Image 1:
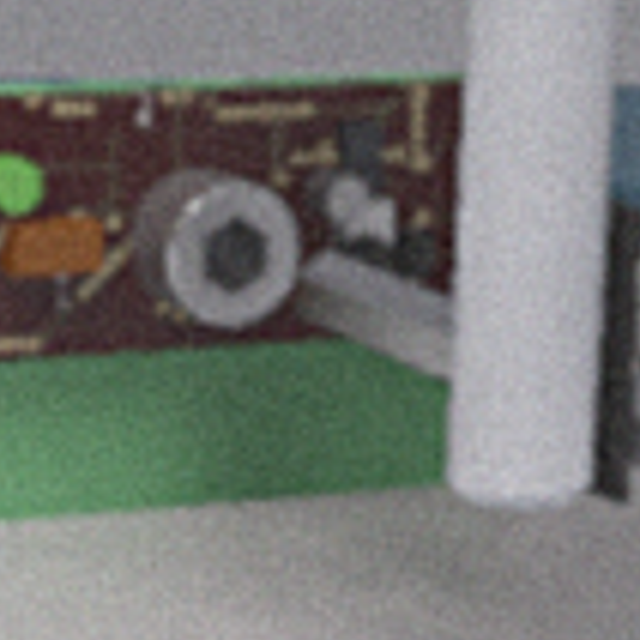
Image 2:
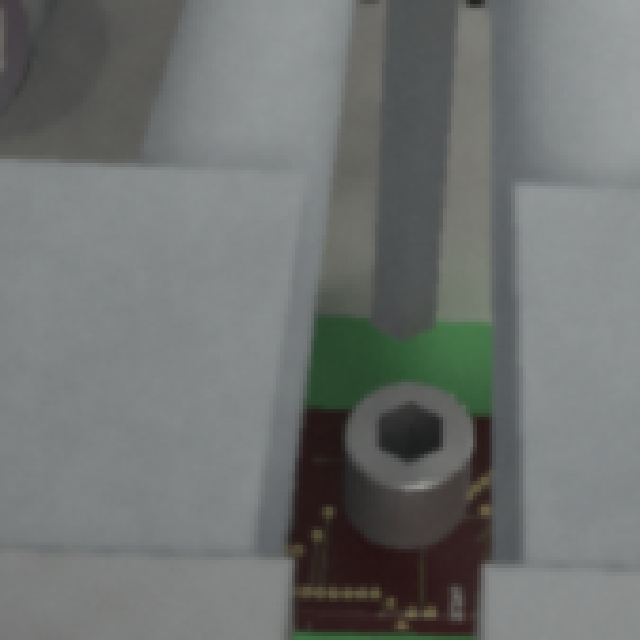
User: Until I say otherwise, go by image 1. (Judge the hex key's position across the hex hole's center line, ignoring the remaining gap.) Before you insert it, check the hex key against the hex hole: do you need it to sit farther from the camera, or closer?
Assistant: Closer
